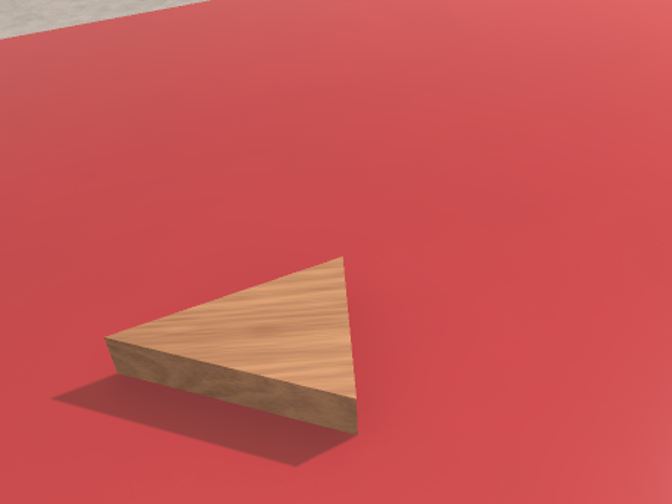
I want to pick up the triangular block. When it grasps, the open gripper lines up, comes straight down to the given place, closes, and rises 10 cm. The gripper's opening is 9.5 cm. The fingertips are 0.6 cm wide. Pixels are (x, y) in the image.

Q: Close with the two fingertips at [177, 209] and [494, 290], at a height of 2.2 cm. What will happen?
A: The fingers miss it, and close on air.
